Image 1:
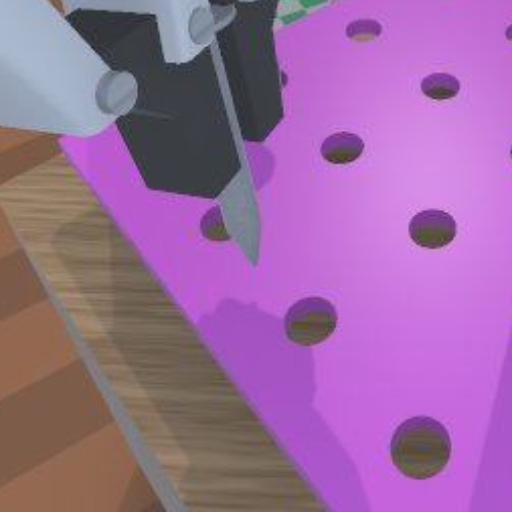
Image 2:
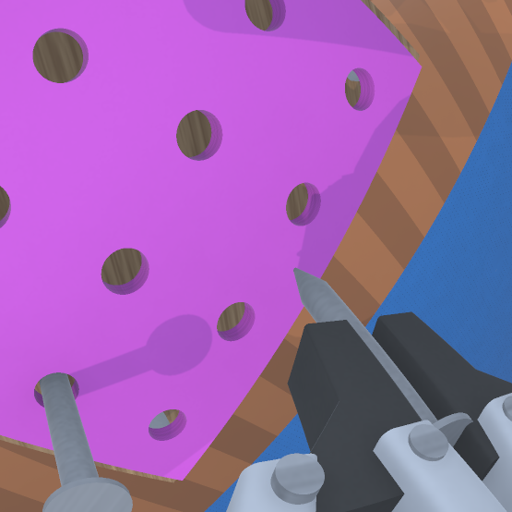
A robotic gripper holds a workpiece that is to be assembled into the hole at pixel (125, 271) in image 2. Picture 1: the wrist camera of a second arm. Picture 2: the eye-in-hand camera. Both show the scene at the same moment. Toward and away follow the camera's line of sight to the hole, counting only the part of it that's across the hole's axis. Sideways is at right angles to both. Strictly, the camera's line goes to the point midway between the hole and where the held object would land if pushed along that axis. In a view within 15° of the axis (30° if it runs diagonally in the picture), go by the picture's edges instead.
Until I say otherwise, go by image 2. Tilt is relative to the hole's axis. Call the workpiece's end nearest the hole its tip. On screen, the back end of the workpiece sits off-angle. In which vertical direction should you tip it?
Up
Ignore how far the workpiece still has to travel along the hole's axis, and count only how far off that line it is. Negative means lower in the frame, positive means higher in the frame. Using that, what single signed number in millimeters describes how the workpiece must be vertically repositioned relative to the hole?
-19 mm
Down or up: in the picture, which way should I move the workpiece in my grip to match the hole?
down
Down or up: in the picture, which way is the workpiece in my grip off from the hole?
up
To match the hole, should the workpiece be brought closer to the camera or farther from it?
Closer
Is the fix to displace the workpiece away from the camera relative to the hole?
No
